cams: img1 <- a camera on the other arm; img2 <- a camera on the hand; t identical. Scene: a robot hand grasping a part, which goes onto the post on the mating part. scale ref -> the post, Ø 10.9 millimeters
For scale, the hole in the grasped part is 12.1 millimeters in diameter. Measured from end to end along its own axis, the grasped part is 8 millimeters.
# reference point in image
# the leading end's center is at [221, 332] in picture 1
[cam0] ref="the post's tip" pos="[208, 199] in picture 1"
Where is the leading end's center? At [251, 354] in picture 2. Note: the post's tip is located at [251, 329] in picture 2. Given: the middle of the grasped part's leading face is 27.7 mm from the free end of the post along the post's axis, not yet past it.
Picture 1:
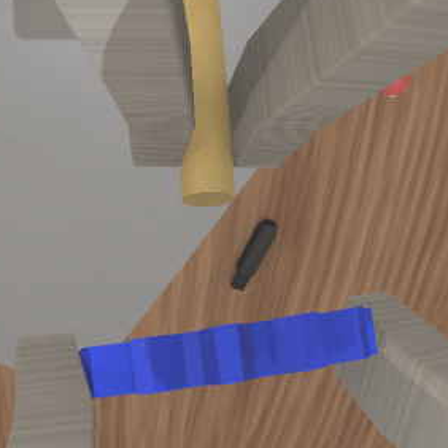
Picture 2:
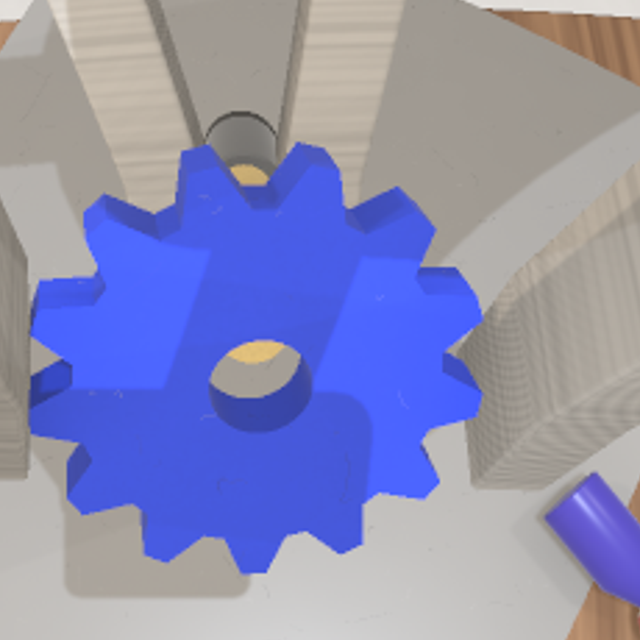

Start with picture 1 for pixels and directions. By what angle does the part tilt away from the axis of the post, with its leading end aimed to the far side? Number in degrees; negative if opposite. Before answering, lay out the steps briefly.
If it were straight, the part would be seen about 86° from end-on
It's seen about 88° from end-on
Its rear end leans 88 - 86 = 2° to the far side, so its leading end points to the near side
So: -2
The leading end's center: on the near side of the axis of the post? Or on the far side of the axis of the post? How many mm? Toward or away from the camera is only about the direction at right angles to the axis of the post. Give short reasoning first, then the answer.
Picture 1: leading end at [221, 332], post at [208, 199]
Picture 2: leading end at [251, 354], post at [251, 329]
Let g be the gap along the axis, d the offset away from picture 1's camera, and s the offset to the right in picture 1
s ≈ 1.7 mm
In picture 1 it looks 23.9 mm out along the axis: 0.96 g + 0.27 d = 23.9
In picture 2 it looks 3.0 mm out along the axis: 0.43 g + 0.88 d - 0.17 s = 3.0
Solving: g = 27.6 mm, d = -9.8 mm
So: 9.8 mm to the near side
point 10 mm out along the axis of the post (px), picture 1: [210, 247]
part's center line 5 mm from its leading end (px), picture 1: [225, 360]
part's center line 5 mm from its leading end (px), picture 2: [257, 374]
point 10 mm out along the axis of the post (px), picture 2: [253, 361]
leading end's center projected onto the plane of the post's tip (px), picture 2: [247, 266]
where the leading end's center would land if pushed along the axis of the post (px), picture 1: [216, 184]
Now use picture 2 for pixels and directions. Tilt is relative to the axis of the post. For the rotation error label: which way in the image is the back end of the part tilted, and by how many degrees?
Right, 7°
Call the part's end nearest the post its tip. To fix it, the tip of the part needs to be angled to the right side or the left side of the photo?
It needs to be angled to the right side.
